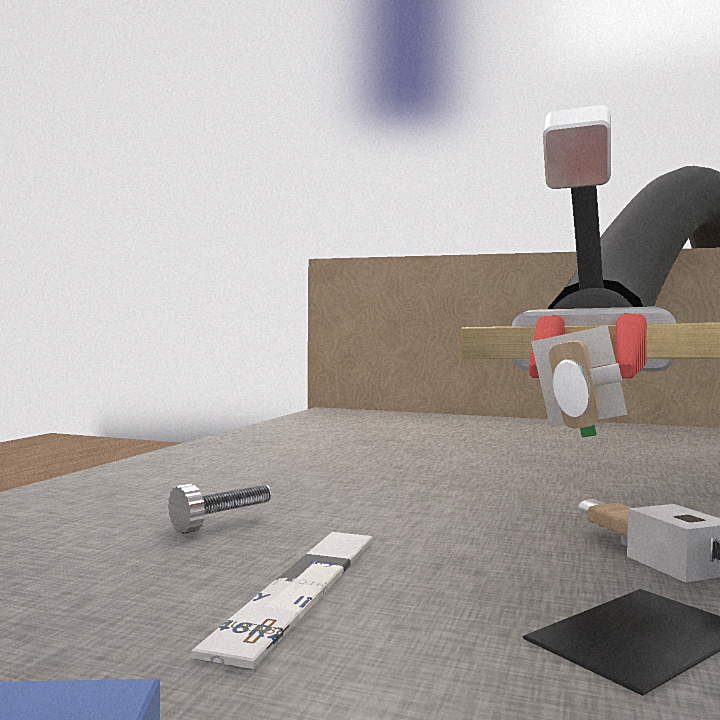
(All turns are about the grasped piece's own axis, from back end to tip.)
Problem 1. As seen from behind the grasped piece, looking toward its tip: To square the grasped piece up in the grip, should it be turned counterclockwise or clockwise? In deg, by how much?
Counterclockwise, 11.9 deg
